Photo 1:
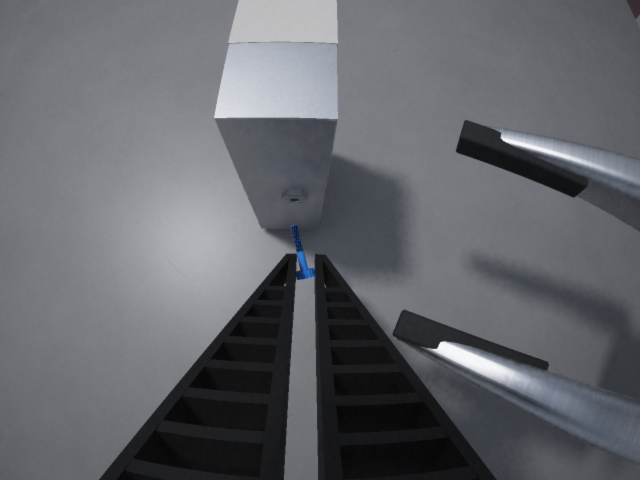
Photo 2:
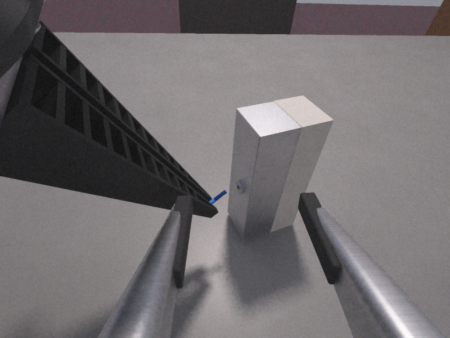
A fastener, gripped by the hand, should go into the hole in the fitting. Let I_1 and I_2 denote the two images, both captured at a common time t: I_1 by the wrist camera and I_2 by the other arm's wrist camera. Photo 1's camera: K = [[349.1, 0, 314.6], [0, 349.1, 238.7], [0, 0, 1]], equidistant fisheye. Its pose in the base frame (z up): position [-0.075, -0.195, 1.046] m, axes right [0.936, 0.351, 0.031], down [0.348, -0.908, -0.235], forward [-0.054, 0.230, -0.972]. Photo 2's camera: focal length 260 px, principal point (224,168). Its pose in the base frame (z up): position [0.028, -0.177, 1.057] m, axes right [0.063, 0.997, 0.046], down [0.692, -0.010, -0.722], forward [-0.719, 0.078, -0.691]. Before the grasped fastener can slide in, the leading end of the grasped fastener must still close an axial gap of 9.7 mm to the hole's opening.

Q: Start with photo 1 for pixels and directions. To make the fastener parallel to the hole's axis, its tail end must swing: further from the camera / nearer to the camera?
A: nearer

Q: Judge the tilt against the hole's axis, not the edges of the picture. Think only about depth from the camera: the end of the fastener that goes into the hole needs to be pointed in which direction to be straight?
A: Away from the camera

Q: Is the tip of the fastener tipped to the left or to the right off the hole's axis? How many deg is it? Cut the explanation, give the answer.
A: left, 15°

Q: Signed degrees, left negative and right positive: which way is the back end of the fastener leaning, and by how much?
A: +15°

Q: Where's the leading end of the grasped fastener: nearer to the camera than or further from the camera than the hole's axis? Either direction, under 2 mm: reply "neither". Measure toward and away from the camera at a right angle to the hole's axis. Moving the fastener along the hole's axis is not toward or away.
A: neither
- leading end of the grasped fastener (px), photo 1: (293,225)
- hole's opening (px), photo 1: (294,200)
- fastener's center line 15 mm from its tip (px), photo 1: (303,264)
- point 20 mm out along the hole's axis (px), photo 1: (292,252)
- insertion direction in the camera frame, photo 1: [0.02, -0.97, 0.24]
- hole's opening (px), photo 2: (238,187)
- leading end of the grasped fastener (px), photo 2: (225,191)
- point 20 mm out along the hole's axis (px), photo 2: (211,195)
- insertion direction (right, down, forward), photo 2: [0.92, -0.24, 0.31]
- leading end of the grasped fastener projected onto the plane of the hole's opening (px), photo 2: (238,187)
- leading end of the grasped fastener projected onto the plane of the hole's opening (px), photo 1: (294,200)
